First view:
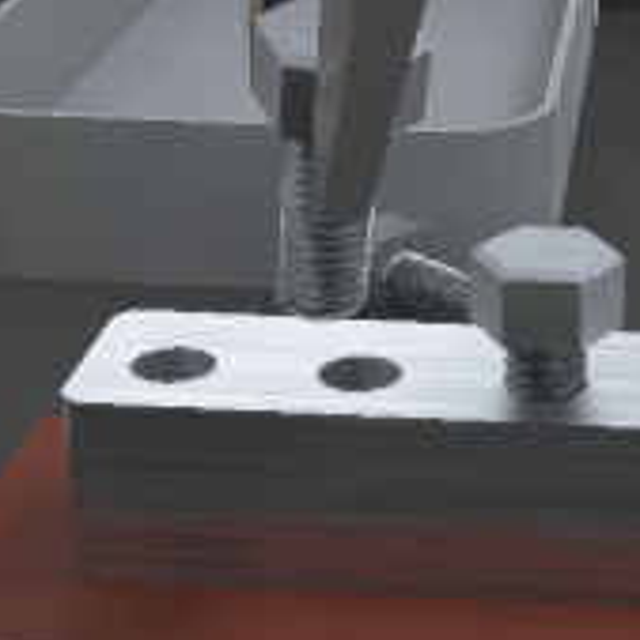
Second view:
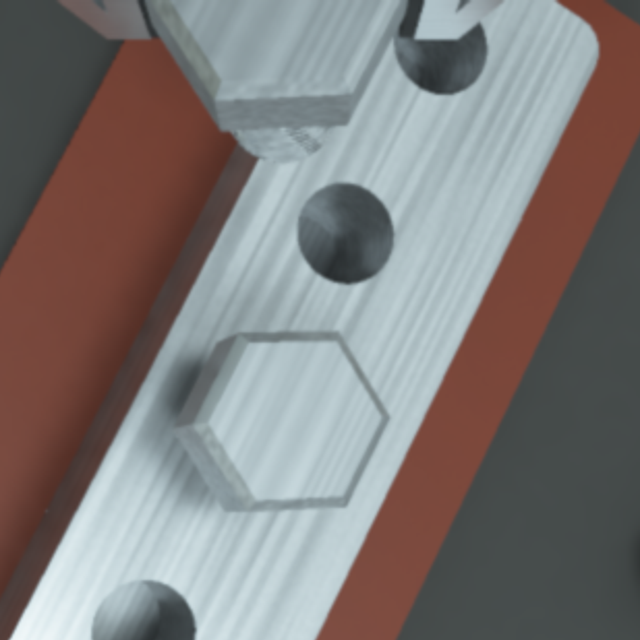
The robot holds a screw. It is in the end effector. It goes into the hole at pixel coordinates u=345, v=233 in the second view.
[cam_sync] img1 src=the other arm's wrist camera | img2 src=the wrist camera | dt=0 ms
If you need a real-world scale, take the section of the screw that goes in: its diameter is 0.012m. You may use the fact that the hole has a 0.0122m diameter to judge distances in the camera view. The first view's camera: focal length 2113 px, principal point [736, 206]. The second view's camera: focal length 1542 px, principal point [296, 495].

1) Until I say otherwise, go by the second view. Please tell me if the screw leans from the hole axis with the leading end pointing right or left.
Right
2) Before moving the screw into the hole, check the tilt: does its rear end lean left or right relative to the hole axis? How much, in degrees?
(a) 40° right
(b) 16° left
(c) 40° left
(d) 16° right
b
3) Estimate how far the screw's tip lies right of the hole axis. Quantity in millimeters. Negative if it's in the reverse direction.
-13.1
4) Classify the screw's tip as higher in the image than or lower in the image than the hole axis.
Higher
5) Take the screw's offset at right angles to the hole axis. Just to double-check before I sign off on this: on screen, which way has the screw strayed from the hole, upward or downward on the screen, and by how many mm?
Upward, 9.3 mm
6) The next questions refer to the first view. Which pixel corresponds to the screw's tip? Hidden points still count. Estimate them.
[320, 296]
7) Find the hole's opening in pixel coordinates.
[359, 373]
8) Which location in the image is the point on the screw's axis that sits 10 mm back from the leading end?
[325, 236]
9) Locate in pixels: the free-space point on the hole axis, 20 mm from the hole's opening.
[358, 243]
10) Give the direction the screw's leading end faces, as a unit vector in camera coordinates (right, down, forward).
[-0.18, 0.81, 0.56]
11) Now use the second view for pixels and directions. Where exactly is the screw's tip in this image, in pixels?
[282, 109]
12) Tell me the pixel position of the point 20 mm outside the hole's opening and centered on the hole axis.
[404, 202]
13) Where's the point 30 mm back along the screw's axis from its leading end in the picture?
[279, 21]
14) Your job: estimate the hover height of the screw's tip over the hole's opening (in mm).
18.6 mm
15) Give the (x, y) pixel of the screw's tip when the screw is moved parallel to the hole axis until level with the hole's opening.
[239, 148]
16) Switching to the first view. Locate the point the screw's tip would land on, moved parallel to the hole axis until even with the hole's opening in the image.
[322, 422]
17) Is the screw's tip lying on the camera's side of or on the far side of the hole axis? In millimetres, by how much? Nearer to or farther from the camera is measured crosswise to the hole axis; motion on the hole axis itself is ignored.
Camera's side, 15.2 mm
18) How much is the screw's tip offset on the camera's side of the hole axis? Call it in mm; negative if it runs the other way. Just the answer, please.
15.2
